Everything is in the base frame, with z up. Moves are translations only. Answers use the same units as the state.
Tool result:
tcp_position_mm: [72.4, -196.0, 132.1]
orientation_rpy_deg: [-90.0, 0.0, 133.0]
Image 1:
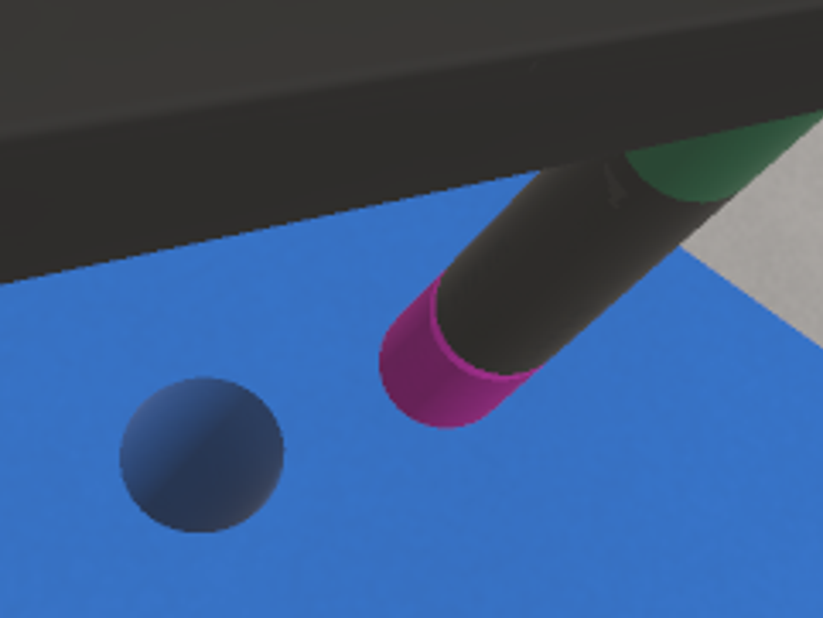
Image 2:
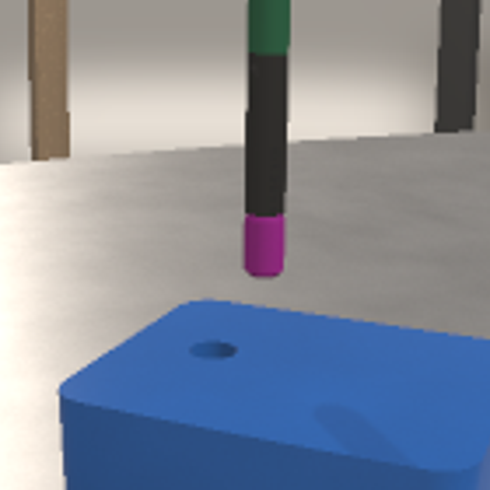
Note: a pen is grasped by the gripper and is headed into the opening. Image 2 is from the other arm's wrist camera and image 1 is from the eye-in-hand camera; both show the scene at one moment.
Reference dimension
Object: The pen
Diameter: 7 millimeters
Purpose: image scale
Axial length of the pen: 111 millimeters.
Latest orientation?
[-90.0, 0.0, 133.0]
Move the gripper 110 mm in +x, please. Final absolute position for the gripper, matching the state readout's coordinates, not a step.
[182.4, -196.0, 132.1]
